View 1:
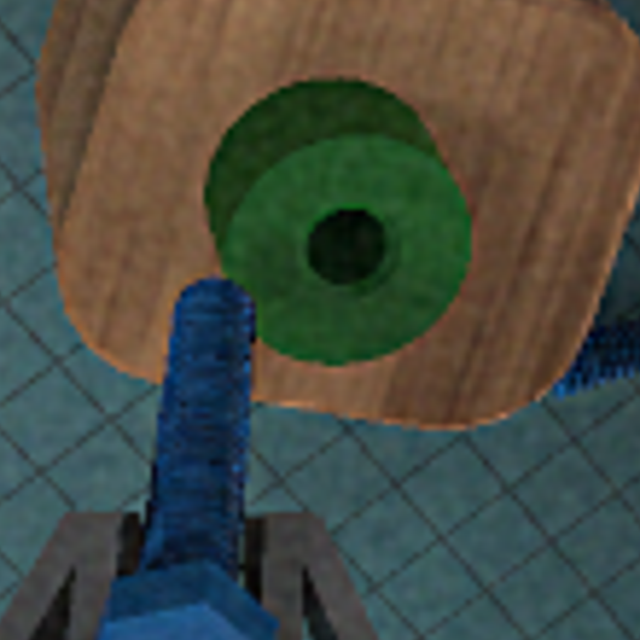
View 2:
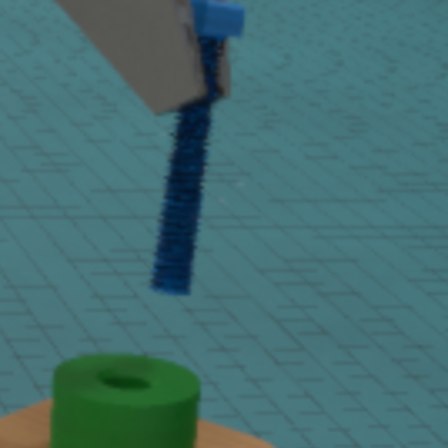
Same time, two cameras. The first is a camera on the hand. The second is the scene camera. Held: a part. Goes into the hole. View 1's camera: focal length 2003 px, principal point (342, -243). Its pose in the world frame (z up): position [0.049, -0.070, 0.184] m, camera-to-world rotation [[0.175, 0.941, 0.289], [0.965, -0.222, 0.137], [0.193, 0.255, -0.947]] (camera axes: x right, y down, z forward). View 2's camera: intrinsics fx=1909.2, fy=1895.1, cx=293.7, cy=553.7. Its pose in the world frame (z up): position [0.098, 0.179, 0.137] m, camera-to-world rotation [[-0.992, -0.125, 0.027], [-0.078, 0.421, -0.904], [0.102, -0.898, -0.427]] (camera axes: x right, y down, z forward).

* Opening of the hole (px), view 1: (349, 252)
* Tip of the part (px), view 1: (215, 311)
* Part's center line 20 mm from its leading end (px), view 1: (198, 481)
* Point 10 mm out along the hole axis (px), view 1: (376, 320)
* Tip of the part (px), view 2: (169, 292)
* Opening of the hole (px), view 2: (127, 378)
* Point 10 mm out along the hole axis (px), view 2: (132, 306)
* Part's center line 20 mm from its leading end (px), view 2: (190, 143)
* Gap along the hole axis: 9 mm
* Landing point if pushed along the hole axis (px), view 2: (165, 354)
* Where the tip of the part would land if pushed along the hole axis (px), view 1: (199, 250)
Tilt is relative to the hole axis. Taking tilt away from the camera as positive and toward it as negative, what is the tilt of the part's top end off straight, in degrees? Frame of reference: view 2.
+10°
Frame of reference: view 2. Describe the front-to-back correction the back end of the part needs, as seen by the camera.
Leaning toward the camera
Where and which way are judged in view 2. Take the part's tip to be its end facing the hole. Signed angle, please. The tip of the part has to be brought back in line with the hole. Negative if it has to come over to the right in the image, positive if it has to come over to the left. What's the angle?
-3°
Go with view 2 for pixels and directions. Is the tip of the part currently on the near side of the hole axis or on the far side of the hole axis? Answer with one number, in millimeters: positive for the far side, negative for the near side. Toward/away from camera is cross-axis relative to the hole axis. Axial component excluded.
11
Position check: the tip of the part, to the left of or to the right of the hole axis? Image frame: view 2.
Right
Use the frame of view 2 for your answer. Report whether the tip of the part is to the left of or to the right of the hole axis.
Right
